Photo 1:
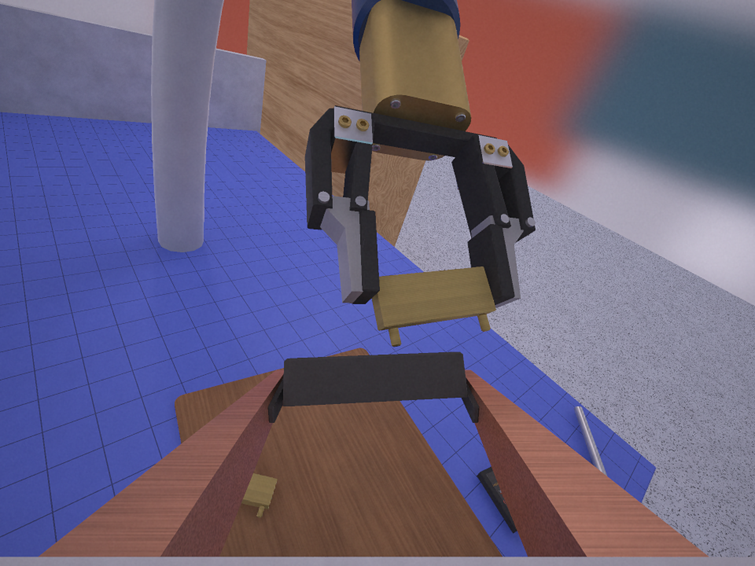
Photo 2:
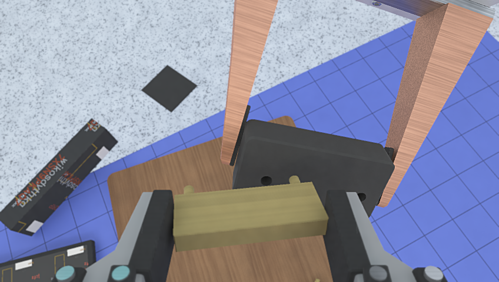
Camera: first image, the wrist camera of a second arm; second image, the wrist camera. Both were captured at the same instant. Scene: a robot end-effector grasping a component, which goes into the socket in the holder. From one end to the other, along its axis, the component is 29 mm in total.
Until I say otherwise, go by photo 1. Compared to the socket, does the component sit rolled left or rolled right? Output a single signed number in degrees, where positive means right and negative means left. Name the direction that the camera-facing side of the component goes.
13
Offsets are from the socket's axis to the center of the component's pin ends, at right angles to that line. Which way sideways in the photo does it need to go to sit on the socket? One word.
left
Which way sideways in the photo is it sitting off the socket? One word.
right
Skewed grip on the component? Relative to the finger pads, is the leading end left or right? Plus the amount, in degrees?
right, 9 deg
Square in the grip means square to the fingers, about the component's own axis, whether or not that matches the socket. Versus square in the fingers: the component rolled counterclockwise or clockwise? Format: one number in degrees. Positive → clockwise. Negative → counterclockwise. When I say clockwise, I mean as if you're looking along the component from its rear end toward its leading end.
0
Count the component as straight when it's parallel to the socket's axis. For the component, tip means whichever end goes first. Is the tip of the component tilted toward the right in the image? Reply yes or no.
yes
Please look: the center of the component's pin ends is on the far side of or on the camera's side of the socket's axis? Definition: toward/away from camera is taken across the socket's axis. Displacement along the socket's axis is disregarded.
far side
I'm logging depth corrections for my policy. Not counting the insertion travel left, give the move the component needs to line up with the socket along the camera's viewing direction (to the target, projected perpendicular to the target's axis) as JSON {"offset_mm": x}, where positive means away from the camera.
{"offset_mm": -4.0}
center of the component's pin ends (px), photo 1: (443, 338)
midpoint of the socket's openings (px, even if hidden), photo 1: (366, 358)
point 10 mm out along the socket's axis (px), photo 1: (366, 334)
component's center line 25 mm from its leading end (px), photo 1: (429, 282)
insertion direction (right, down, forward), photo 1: [0.04, 0.96, -0.29]
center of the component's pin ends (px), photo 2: (242, 183)
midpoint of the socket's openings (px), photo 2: (314, 189)
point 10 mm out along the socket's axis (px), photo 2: (317, 204)
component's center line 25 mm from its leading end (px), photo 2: (251, 227)
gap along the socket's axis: 0.0071 m
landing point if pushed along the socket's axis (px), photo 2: (242, 173)
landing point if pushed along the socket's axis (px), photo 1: (445, 355)
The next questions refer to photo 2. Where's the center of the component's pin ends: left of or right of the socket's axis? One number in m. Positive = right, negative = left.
-0.0300
